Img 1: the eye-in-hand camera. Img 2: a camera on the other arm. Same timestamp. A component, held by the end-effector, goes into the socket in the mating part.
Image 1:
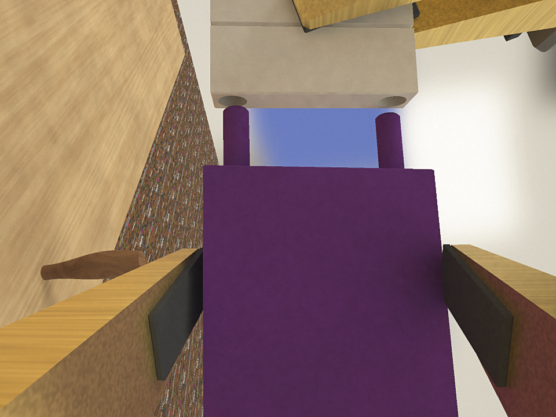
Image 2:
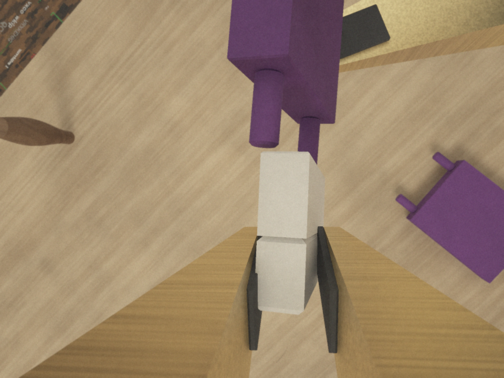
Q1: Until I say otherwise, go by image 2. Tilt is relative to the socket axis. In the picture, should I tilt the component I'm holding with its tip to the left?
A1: No
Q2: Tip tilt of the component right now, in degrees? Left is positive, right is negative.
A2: +2°
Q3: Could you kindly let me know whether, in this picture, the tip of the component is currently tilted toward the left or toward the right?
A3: The tip is tilted toward the left.
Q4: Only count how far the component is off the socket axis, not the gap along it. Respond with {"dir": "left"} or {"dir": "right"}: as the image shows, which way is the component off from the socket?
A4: {"dir": "left"}
